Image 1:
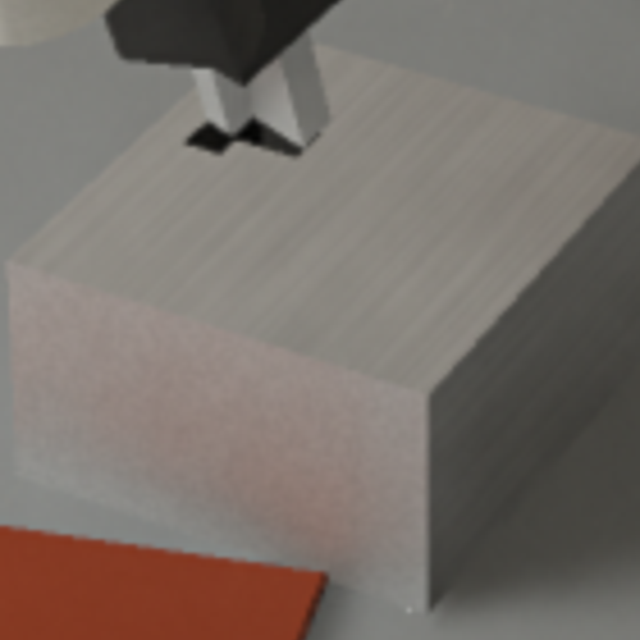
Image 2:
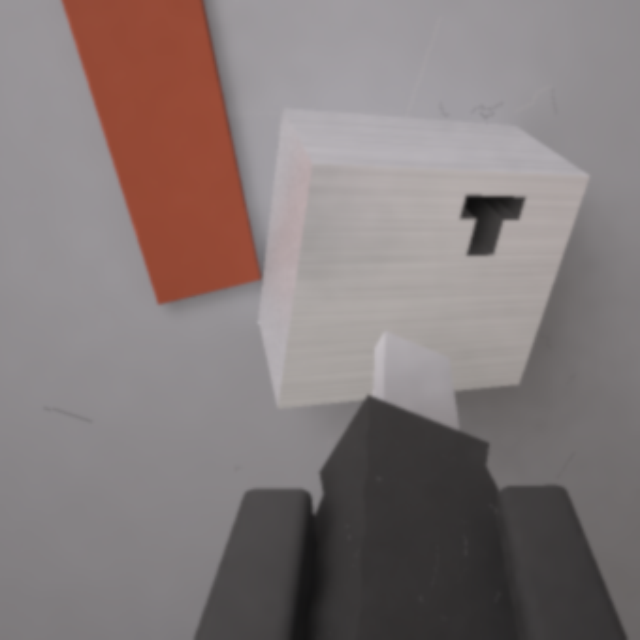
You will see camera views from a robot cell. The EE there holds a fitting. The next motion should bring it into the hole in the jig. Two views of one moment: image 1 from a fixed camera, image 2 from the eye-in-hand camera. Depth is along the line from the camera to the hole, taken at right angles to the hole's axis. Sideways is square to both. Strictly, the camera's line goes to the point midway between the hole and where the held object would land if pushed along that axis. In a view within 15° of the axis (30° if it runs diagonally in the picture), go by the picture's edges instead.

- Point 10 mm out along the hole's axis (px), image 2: [510, 250]
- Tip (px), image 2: [400, 368]
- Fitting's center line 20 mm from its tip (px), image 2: [403, 457]
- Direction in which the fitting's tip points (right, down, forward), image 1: [0.16, 0.72, 0.68]
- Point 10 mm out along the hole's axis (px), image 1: [259, 64]
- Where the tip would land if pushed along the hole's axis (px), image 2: [366, 298]
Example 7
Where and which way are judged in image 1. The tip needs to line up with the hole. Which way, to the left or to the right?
Left
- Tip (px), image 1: [281, 112]
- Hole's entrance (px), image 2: [488, 226]
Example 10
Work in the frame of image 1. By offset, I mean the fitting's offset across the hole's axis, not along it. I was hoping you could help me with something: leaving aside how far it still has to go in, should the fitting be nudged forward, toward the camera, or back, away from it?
back
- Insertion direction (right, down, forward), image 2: [-0.31, -0.43, 0.85]
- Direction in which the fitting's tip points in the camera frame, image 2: [0.01, -0.39, 0.92]
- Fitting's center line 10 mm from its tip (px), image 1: [266, 58]
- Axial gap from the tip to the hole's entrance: 21.9 mm
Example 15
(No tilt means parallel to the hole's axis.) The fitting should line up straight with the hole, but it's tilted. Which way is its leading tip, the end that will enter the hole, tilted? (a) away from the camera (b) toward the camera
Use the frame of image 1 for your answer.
a
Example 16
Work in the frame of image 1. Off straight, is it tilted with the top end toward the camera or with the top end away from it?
Top toward
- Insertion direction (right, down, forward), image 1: [0.00, 0.89, 0.45]
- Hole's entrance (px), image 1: [260, 130]
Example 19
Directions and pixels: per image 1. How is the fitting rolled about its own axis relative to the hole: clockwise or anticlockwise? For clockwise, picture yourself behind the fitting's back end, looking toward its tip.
Clockwise
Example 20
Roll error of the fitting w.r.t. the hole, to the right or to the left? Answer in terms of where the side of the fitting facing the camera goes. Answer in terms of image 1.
Left
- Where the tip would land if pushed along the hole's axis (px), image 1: [283, 263]
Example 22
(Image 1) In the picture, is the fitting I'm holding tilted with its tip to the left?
No
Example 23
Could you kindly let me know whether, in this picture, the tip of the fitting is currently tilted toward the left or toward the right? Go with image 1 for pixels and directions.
The tip is tilted toward the right.
